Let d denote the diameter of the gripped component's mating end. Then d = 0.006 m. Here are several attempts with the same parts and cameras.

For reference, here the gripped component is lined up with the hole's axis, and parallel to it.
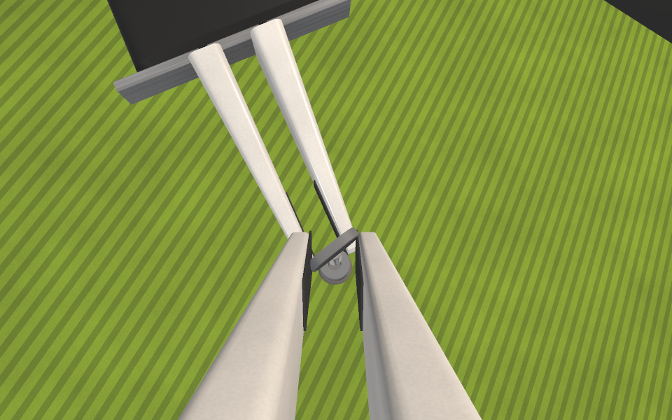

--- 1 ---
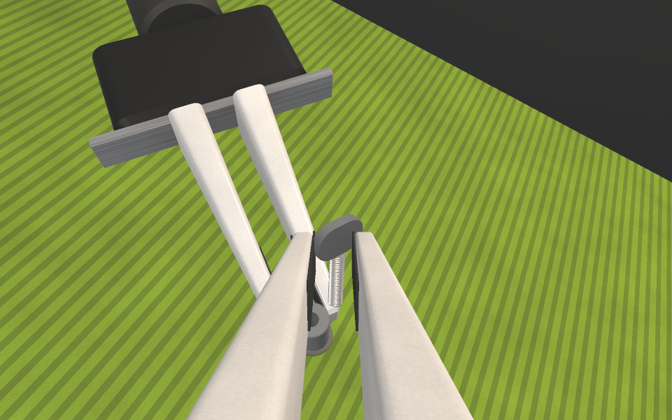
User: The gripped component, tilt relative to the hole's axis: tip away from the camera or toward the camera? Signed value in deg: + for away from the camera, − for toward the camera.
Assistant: -21
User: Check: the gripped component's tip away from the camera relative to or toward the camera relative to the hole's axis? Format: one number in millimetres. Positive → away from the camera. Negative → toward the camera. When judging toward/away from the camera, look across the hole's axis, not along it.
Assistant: 4.9
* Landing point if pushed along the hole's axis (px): (334, 307)

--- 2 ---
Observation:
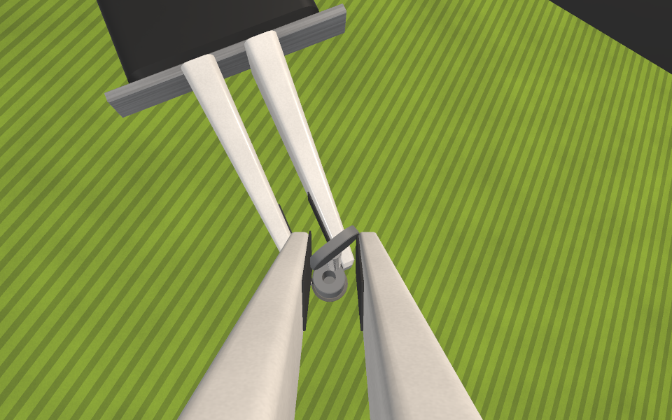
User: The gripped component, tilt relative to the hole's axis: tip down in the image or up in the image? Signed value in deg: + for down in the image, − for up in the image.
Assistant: 0
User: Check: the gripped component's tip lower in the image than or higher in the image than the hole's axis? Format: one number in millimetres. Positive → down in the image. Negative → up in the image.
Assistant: -3.2
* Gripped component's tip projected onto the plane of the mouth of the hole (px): (333, 270)

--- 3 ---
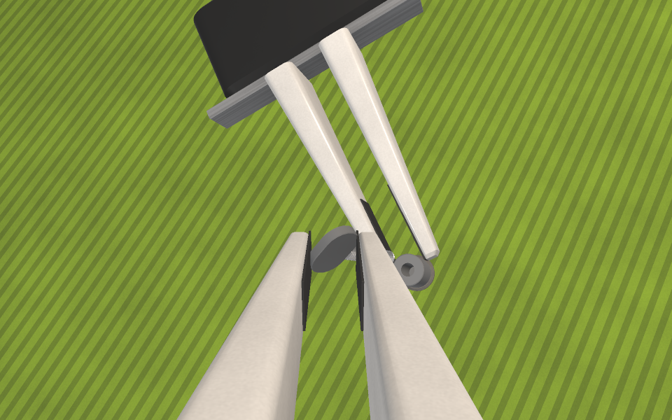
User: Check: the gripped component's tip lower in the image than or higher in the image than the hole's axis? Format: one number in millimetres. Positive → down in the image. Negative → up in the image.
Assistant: -2.8
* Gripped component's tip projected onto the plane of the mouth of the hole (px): (403, 263)

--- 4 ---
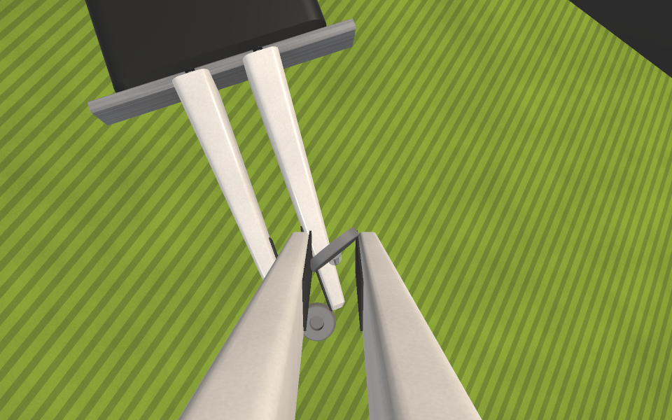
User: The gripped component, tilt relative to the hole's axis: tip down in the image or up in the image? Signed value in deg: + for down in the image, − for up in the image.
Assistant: 0
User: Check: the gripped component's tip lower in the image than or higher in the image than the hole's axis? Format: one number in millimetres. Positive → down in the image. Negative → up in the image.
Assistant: -27.3
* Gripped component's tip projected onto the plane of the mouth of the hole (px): (333, 260)

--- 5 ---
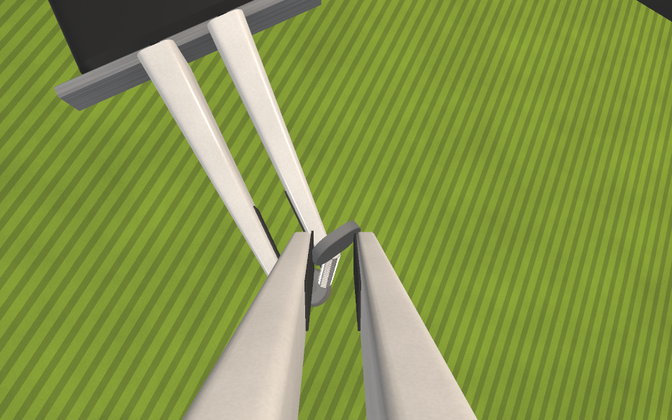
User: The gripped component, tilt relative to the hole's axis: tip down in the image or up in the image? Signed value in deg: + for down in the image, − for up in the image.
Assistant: 22
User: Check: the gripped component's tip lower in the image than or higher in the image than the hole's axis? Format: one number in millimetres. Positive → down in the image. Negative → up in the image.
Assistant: -2.1
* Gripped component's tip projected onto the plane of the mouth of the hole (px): (324, 281)

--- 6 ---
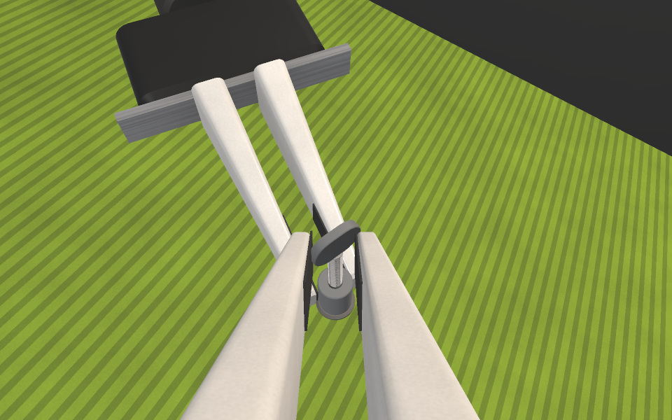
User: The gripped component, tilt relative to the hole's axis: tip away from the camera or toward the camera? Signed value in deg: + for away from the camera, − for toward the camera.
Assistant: 0
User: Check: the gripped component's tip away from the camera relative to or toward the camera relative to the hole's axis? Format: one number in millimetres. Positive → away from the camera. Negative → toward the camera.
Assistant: 0.0
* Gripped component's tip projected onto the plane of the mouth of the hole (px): (335, 281)

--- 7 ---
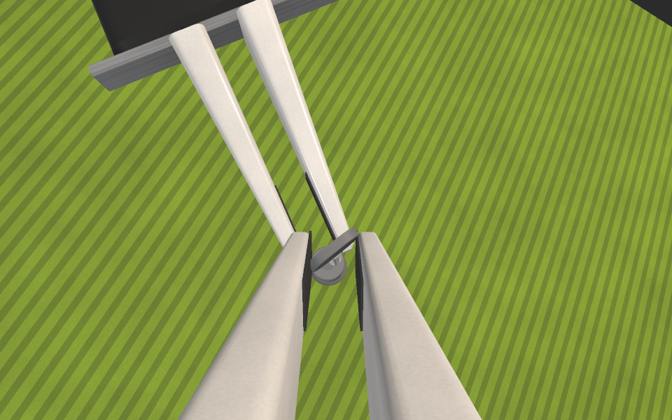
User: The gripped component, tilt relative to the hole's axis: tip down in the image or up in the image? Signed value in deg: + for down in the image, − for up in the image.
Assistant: 0
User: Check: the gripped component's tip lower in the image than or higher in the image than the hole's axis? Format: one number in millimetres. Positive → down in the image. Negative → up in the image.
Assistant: -1.3
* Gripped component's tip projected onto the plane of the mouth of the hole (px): (334, 260)
